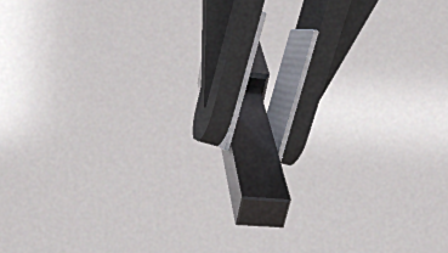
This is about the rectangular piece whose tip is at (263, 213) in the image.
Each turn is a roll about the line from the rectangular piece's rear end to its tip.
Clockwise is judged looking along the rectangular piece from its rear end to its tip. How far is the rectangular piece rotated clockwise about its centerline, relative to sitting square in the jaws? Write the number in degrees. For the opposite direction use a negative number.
12

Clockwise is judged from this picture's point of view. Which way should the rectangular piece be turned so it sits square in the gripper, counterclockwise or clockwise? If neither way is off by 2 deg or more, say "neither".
Clockwise

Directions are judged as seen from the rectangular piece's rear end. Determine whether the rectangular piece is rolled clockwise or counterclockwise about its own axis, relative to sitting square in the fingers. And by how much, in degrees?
Clockwise, 12 deg

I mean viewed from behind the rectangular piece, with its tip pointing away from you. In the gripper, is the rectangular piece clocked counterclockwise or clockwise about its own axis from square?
Clockwise
